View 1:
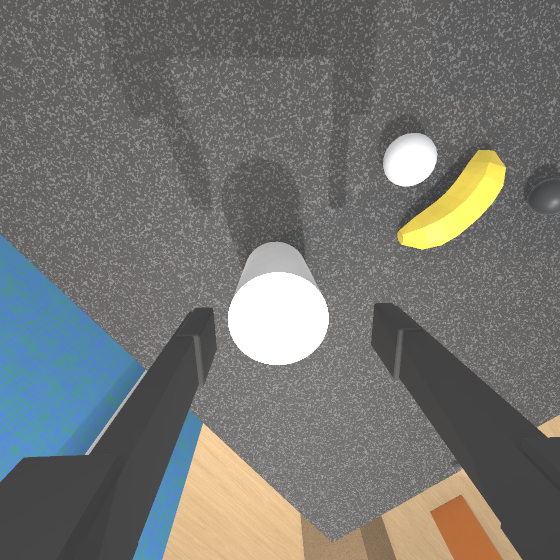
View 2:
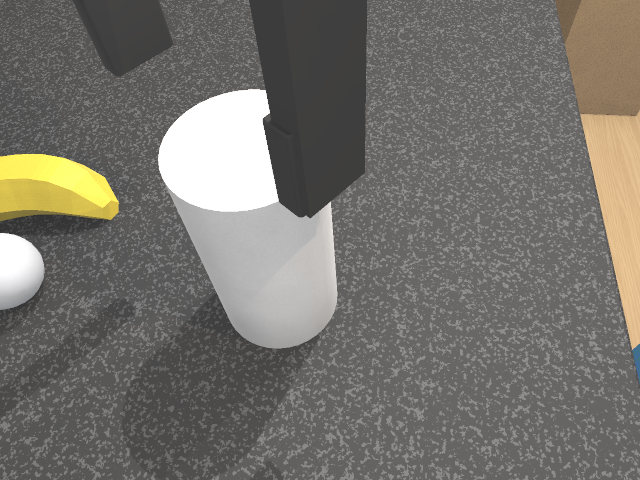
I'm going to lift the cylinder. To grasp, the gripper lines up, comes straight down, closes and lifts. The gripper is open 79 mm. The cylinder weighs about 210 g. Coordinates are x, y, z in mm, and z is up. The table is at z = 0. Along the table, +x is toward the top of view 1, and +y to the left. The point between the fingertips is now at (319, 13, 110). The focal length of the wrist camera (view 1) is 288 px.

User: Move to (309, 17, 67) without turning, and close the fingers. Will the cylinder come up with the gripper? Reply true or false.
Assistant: true

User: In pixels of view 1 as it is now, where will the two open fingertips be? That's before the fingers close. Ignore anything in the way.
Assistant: (223, 313) and (343, 309)

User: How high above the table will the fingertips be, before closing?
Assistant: 67 mm
